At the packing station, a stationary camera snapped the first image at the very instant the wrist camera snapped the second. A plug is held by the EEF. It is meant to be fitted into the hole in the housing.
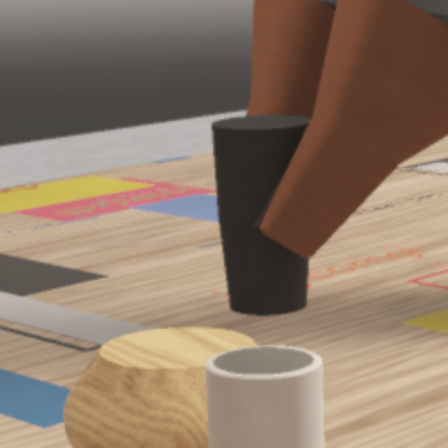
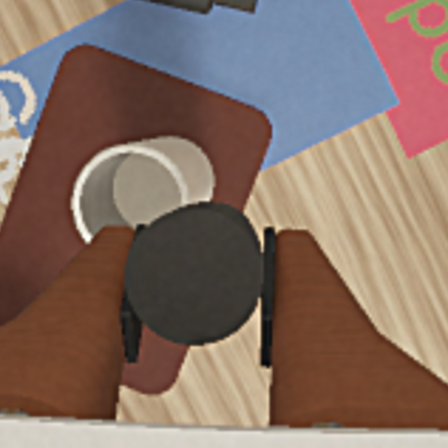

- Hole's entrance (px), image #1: [263, 360]
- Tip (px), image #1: [268, 305]
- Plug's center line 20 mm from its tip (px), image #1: [264, 203]
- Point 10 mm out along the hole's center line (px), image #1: [261, 307]
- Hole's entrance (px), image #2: [130, 204]
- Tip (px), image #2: [214, 245]
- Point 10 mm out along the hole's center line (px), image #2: [121, 209]
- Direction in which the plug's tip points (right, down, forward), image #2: [0.11, -0.09, 0.99]
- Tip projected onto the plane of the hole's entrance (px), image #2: [216, 240]
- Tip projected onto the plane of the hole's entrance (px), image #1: [269, 336]

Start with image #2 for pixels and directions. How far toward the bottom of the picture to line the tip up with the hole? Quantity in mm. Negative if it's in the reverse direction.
-6.4

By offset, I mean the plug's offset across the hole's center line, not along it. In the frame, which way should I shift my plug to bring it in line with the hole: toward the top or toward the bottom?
top

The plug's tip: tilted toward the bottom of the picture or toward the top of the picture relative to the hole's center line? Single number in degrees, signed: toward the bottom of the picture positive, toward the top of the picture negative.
0

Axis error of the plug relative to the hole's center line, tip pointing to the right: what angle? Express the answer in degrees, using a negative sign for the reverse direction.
1
